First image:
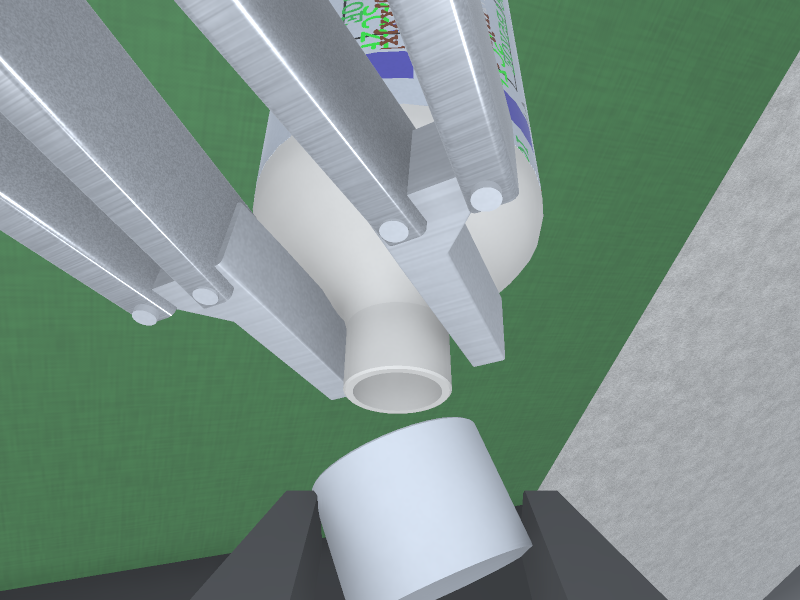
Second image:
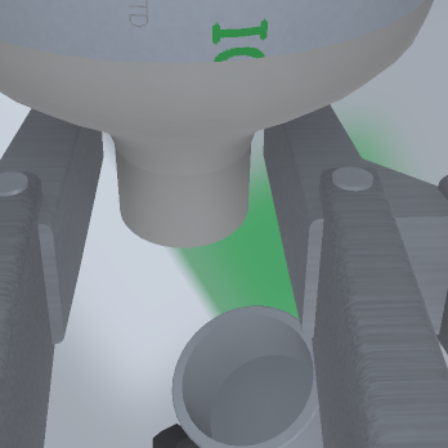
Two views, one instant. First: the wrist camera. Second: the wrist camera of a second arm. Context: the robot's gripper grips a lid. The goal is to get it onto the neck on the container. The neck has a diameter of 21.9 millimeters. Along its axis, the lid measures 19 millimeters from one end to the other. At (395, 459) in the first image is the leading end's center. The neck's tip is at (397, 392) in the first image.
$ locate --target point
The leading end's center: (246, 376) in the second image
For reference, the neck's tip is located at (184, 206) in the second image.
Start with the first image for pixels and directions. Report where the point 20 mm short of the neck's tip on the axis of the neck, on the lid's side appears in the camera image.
(397, 493)
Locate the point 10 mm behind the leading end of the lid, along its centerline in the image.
(420, 523)
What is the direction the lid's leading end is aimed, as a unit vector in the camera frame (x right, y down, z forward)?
[-0.37, -0.79, 0.49]
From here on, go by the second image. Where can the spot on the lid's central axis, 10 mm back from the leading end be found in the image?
(261, 400)
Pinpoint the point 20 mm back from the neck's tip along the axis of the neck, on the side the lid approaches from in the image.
(185, 289)
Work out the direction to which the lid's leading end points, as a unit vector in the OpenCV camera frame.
[-0.29, -0.65, -0.70]
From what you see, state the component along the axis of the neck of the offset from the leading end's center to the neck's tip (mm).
21
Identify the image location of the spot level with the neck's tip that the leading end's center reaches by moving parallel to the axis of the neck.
(251, 285)
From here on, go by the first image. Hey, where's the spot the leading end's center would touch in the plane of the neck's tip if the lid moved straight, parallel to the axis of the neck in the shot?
(396, 339)
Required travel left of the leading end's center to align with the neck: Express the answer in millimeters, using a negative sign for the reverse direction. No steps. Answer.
0
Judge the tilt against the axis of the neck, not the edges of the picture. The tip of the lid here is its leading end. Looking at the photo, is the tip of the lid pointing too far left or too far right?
It's pointing too far left.
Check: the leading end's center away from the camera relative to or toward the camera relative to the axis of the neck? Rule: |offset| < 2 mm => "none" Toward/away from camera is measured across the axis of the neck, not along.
toward
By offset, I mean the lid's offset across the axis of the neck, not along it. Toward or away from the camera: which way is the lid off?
Toward the camera
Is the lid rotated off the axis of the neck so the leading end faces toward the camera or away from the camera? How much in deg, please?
2 degrees toward
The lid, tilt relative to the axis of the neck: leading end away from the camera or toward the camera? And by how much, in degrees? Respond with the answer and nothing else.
2 degrees toward
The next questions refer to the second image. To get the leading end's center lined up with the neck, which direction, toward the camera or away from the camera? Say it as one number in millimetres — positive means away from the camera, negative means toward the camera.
19
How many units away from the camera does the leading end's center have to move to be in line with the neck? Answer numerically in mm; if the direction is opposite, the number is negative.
19
